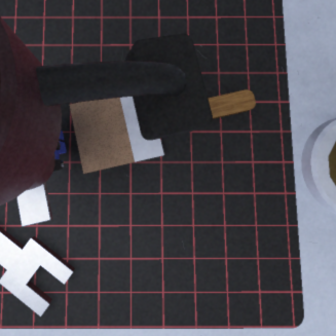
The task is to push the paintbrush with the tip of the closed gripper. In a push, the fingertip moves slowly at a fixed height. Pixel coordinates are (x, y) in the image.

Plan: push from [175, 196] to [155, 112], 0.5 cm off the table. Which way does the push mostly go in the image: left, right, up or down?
up

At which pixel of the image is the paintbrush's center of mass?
[145, 123]

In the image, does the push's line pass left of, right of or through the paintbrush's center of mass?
Right of it

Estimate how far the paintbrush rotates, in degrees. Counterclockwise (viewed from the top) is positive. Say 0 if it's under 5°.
14
